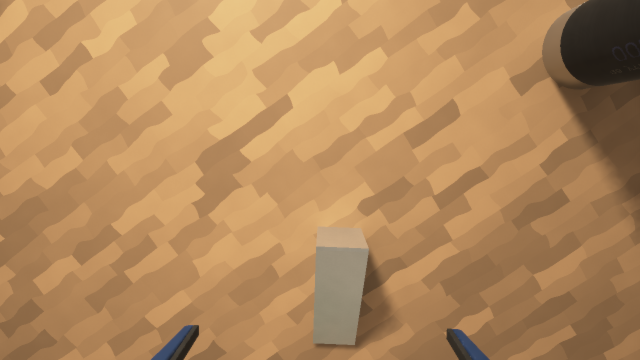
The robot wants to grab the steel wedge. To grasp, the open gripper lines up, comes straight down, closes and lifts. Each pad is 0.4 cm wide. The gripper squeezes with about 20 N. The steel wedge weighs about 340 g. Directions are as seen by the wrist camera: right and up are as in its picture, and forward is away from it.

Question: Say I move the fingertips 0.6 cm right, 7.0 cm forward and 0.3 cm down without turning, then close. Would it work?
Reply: Yes.
